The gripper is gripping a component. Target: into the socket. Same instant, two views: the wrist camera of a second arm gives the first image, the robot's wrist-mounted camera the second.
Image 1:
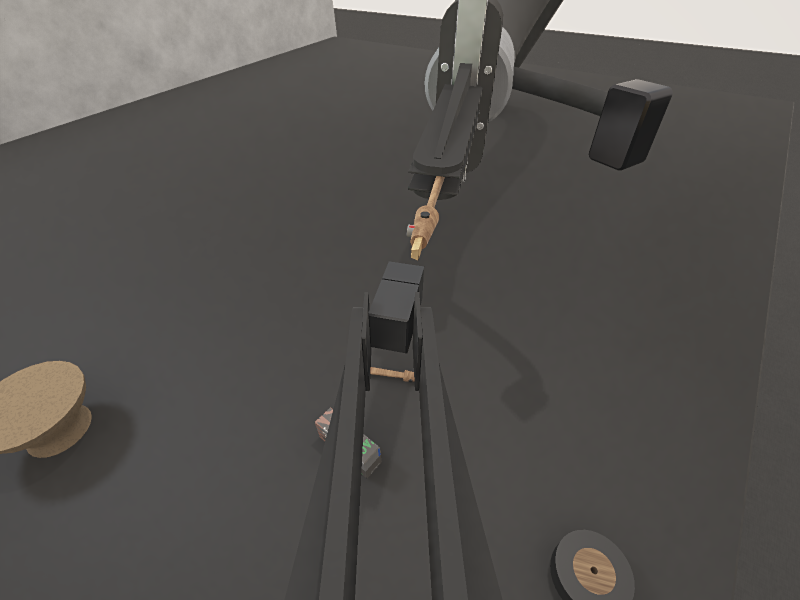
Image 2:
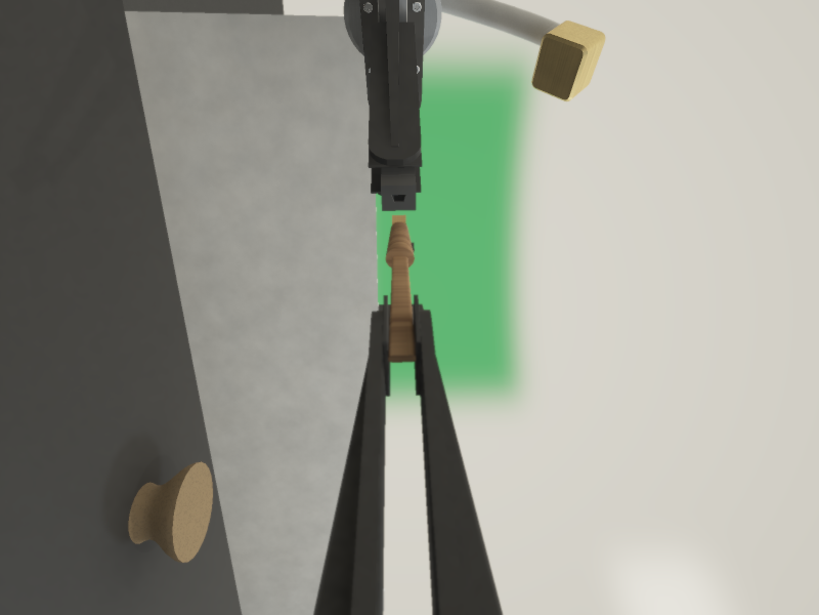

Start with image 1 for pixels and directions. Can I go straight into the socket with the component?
Yes. It's lined up and straight, so slide it straight in.
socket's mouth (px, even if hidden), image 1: (406, 281)
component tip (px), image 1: (414, 254)
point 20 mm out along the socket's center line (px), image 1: (417, 245)
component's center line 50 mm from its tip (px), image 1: (437, 187)
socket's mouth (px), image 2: (398, 198)
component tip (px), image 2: (399, 217)
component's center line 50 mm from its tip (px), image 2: (401, 310)
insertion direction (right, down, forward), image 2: [-0.02, -0.69, 0.73]
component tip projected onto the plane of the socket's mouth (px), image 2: (398, 198)
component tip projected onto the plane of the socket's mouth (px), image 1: (406, 281)

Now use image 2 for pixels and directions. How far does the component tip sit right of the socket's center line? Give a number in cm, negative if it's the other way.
0.00
